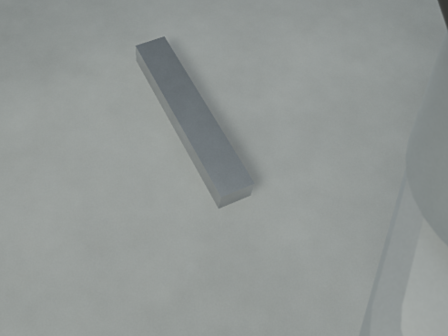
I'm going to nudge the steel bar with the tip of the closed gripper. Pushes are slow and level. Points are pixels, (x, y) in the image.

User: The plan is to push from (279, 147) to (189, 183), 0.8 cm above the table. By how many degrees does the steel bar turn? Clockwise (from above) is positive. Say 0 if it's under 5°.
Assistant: 32
